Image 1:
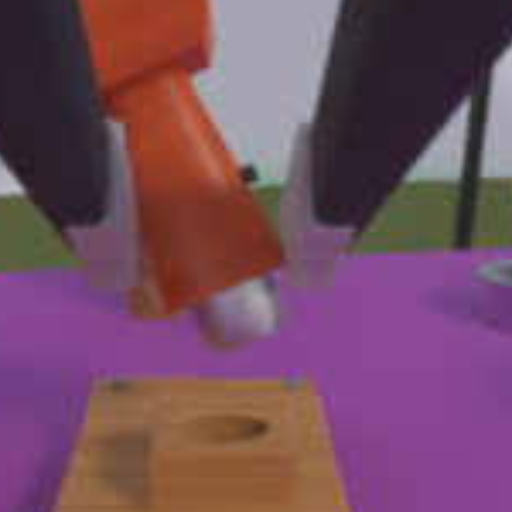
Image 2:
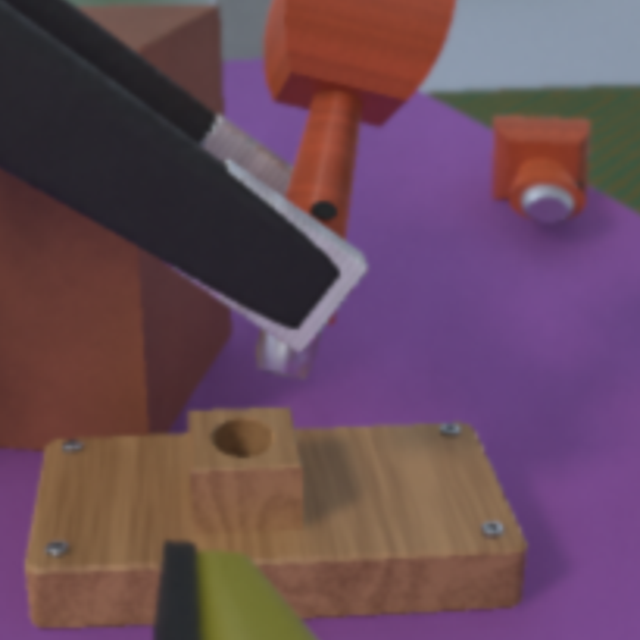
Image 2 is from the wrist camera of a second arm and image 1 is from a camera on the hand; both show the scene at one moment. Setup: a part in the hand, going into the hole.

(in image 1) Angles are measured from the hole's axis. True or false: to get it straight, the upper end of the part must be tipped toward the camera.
True
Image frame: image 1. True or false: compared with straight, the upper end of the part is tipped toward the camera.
False
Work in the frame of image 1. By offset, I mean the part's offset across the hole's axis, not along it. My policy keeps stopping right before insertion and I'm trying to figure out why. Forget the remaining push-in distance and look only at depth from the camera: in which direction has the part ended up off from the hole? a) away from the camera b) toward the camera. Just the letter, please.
a
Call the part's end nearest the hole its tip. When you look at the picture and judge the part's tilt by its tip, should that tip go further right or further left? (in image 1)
The tip should go further left.
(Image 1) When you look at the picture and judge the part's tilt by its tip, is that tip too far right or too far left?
The tip is too far right.
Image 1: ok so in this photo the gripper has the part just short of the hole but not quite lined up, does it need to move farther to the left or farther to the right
farther to the left
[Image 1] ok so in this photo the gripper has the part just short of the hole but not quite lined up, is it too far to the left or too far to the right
too far to the right
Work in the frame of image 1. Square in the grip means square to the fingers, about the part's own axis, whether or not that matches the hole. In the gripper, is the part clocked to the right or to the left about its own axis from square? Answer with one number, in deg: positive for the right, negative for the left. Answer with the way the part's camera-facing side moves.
-3.3
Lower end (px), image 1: (250, 340)
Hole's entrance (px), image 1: (222, 426)
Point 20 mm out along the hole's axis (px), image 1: (223, 317)
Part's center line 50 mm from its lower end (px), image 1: (135, 66)
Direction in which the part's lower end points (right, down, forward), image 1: [0.39, 0.91, 0.10]
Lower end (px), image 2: (281, 374)
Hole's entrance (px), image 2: (242, 436)
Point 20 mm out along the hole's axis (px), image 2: (239, 327)
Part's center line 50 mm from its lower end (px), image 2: (341, 83)
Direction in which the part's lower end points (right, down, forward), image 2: [-0.21, 0.98, 0.05]
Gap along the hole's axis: 13 mm
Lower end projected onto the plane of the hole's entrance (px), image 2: (282, 447)
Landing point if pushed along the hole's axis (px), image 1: (249, 409)
